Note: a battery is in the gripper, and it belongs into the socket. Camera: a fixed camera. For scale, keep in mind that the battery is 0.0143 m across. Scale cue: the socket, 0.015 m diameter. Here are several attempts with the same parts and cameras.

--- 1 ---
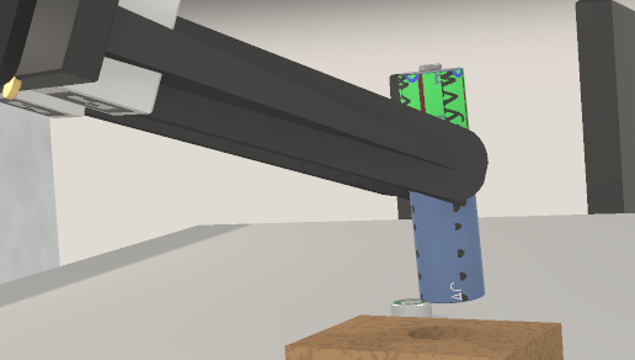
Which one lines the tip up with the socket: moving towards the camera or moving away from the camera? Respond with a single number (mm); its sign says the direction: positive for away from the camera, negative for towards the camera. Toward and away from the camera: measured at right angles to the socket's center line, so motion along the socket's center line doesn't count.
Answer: -2
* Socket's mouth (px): [442, 332]

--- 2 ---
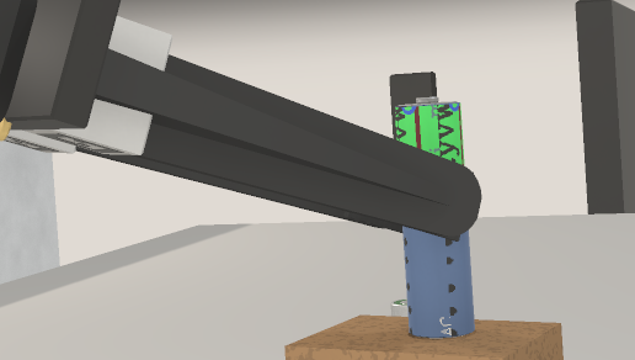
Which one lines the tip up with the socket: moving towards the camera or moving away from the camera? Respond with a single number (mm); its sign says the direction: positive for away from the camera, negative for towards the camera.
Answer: 0
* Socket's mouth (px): [442, 332]

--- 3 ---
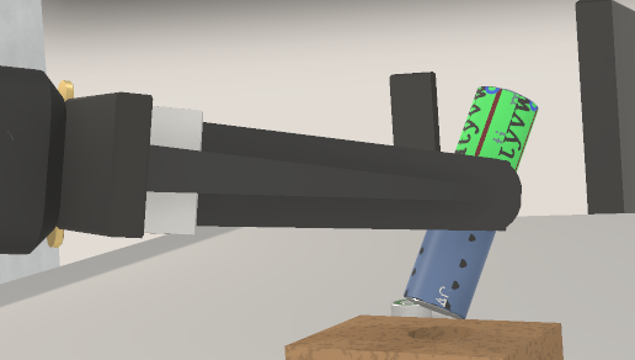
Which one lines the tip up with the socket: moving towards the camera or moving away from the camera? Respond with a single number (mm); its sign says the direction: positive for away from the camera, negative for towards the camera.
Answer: 1
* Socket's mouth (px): [442, 332]

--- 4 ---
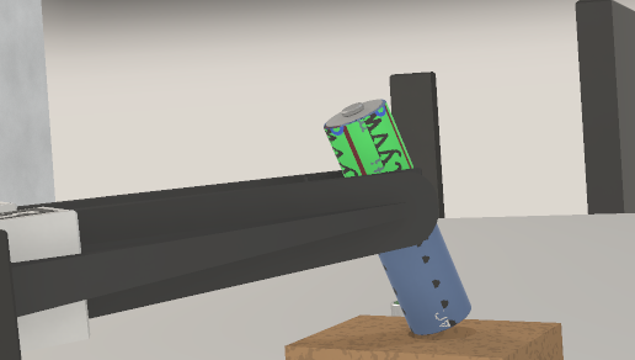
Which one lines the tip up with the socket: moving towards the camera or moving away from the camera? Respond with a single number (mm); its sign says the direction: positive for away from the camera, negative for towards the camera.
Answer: 0
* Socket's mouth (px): [442, 332]

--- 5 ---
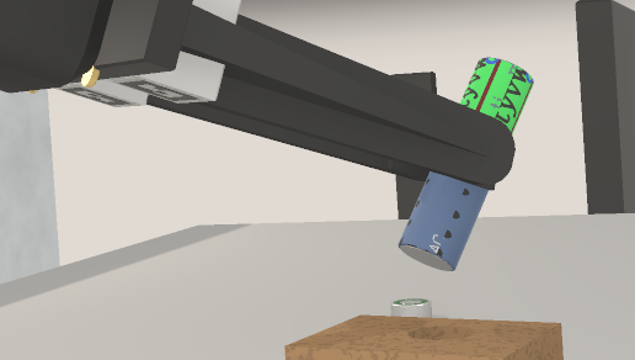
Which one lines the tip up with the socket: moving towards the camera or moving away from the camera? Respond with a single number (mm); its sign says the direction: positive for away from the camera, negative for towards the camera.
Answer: -15
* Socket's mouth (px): [442, 332]

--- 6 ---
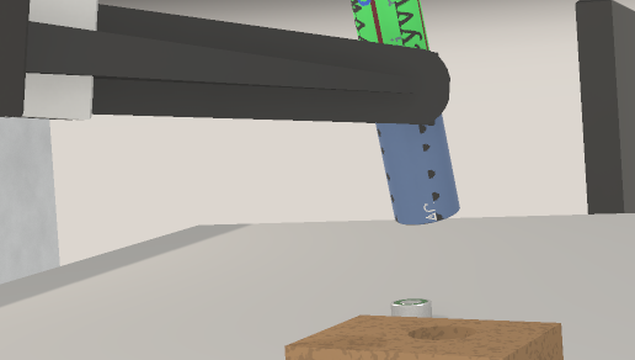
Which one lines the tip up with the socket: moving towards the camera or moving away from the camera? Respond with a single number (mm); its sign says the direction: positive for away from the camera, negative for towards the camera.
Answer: 1
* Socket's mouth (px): [442, 332]

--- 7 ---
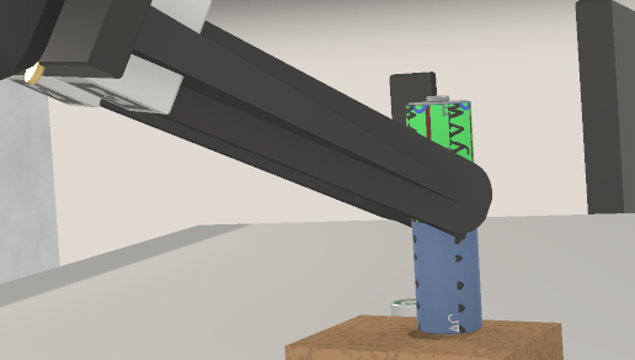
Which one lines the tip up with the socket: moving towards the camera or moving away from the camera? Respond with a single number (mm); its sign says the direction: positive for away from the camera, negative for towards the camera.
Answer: -3
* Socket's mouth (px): [442, 332]

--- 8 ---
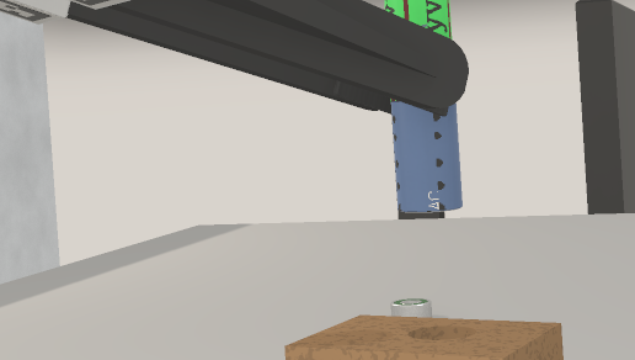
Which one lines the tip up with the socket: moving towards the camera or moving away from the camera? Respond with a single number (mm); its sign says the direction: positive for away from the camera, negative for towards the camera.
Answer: -4
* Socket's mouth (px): [442, 332]
